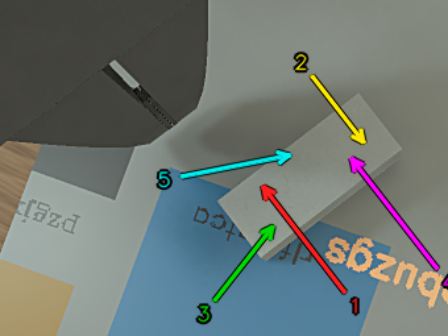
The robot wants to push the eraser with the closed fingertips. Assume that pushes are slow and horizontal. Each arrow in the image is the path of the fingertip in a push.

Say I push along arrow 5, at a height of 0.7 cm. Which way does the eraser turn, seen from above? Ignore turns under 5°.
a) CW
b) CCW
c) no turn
c
